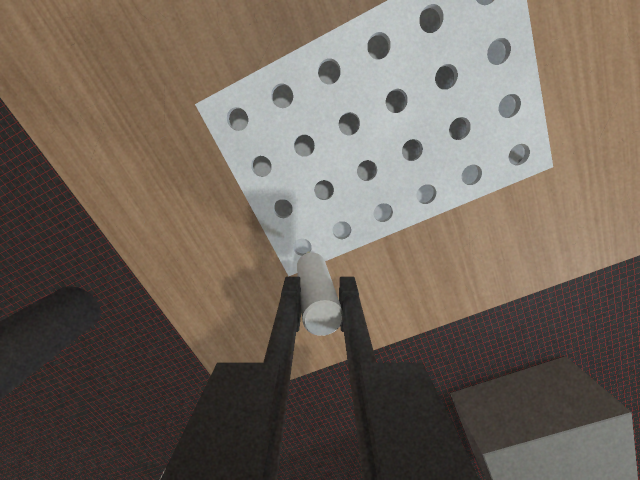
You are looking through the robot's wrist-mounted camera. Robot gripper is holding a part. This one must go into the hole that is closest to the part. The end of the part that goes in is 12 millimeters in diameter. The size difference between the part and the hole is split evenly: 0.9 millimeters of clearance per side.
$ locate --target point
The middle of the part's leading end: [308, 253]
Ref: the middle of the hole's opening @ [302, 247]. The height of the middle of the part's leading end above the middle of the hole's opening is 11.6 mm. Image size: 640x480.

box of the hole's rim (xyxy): [293, 238, 311, 255]
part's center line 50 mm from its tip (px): [316, 288]
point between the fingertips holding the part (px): [319, 295]
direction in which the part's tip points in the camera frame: [-0.13, -0.33, 0.94]
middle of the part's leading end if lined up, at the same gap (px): [301, 253]
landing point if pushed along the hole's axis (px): [309, 247]
